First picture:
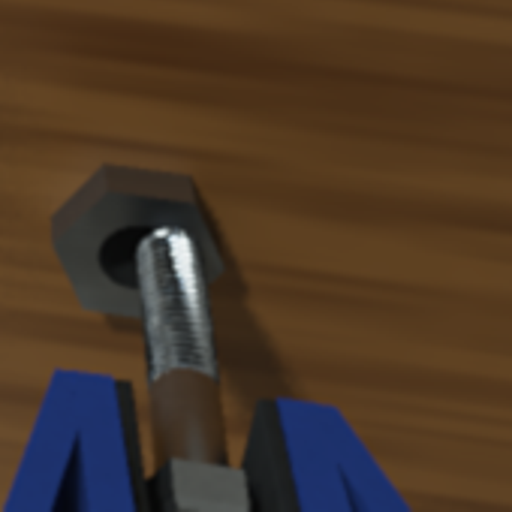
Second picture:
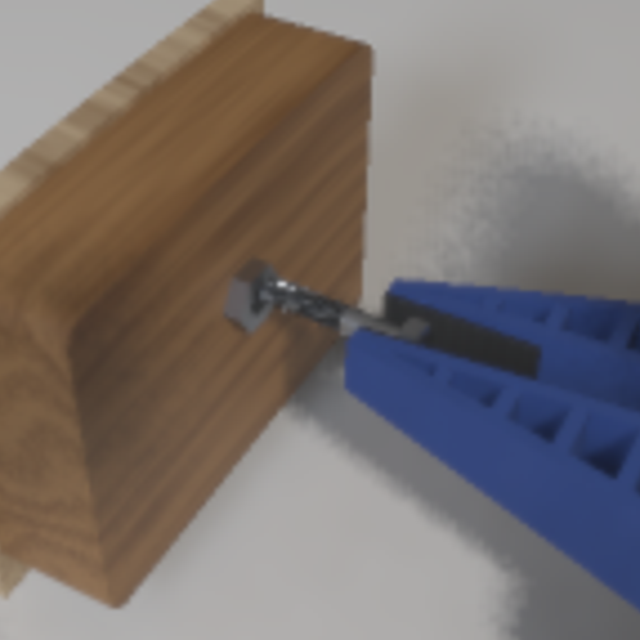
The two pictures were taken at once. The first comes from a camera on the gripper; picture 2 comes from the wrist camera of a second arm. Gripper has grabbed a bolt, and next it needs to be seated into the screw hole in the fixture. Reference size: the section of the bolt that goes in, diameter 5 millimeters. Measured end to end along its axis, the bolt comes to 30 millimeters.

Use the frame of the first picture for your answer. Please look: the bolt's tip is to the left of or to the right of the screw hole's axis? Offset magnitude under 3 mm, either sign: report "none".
none
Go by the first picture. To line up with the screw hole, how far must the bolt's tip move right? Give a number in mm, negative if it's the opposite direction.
-2
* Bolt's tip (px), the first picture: [170, 254]
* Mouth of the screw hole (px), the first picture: [138, 257]
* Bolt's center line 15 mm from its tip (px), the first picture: [184, 391]
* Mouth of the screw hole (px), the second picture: [260, 299]
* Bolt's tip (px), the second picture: [268, 288]
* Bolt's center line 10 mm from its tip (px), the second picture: [318, 308]
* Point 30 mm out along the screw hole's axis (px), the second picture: [419, 358]
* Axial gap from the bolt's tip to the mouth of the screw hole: 0 mm
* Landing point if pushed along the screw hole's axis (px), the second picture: [267, 287]
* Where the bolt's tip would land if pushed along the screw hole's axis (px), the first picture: [170, 252]
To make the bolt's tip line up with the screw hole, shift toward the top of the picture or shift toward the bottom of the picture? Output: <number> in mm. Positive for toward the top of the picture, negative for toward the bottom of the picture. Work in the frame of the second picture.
-2
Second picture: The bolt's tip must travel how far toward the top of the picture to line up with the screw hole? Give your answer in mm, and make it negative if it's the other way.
-2
